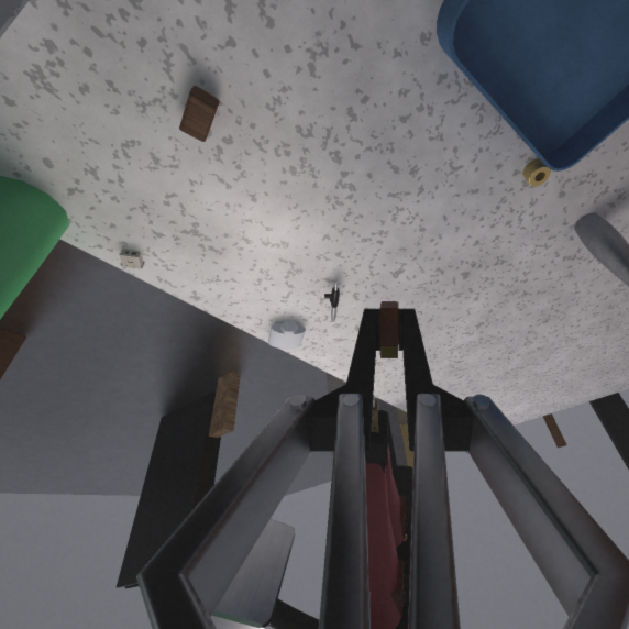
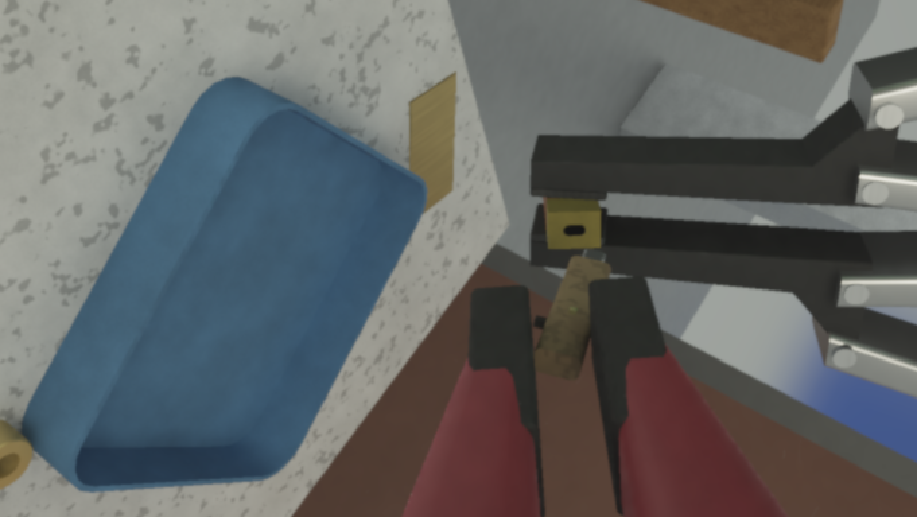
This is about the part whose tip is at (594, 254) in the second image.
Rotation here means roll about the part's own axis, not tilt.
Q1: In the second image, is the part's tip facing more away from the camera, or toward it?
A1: away
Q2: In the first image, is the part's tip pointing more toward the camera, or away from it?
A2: toward
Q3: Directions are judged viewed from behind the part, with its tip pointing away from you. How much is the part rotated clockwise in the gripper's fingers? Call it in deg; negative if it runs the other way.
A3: 11.8
